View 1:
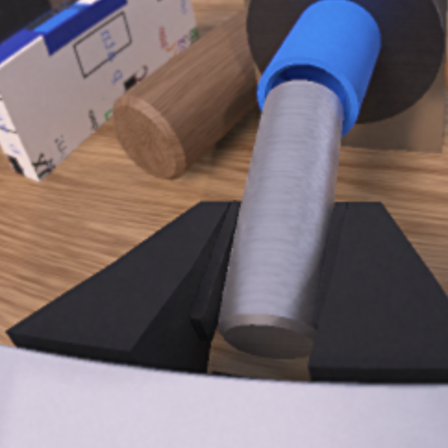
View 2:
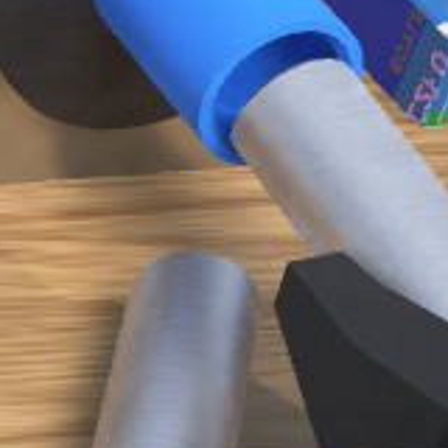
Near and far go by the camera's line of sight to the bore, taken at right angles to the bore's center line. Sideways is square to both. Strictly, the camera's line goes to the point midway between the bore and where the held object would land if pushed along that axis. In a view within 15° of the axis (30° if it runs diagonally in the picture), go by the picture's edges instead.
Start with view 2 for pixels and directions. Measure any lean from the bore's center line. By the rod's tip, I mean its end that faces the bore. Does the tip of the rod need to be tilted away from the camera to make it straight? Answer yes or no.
yes

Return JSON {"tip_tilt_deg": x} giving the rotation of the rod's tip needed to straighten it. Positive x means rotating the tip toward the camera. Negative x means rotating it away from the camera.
{"tip_tilt_deg": -12}

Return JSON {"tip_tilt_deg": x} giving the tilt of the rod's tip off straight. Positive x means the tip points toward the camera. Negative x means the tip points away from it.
{"tip_tilt_deg": 12}
